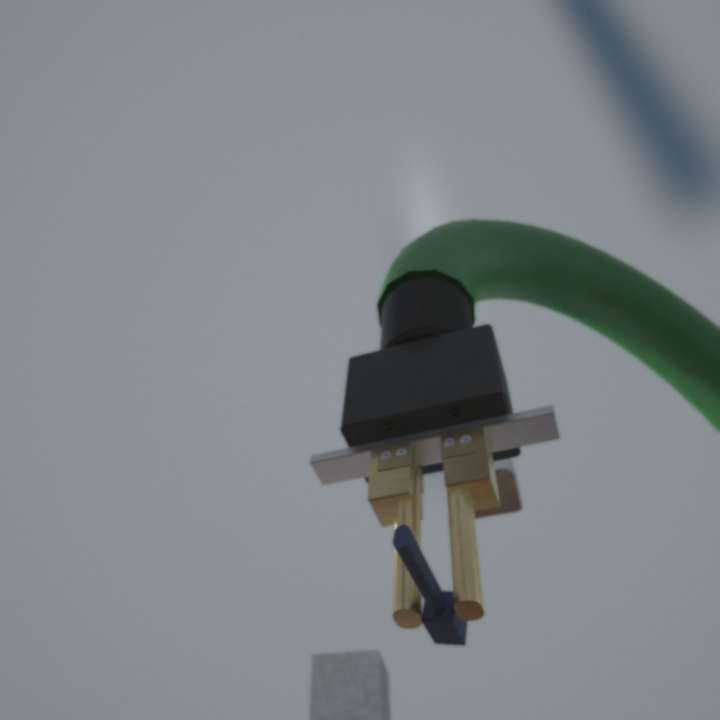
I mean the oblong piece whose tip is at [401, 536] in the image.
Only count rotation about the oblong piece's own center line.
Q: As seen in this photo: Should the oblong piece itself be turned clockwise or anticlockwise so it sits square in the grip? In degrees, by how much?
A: Anticlockwise, 10°

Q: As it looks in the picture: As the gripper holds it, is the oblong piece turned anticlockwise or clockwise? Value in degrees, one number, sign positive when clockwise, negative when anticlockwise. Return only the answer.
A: +10

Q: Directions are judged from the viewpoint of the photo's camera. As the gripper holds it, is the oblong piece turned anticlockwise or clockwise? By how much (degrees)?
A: Clockwise, 10°
